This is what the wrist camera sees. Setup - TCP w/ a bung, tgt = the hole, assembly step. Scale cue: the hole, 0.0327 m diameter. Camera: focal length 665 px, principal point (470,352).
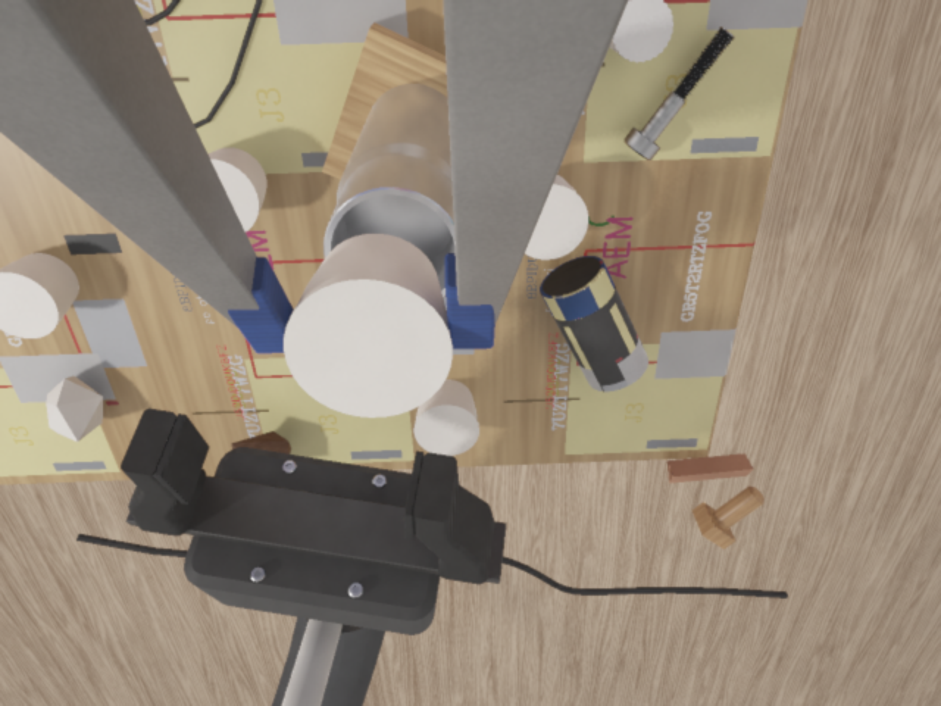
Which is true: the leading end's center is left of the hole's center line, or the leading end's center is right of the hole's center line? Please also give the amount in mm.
2 mm left

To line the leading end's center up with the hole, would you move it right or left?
right

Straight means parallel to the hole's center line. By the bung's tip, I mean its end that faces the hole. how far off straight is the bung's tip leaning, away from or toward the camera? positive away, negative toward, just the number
-2°

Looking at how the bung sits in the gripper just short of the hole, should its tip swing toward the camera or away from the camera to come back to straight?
Its tip should swing 2° away from the camera.

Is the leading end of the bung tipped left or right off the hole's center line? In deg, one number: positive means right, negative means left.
-1

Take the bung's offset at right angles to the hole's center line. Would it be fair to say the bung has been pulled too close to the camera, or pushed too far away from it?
pushed

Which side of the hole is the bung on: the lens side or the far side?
the far side
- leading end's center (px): (378,289)
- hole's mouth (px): (393,255)
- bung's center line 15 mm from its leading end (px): (373,322)
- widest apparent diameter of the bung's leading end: 122 px
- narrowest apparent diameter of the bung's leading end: 104 px
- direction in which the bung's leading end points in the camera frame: [-0.04, -0.57, 0.82]

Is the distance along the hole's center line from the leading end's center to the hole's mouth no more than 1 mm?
no
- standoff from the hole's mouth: 19 mm
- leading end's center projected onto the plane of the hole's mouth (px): (385,256)
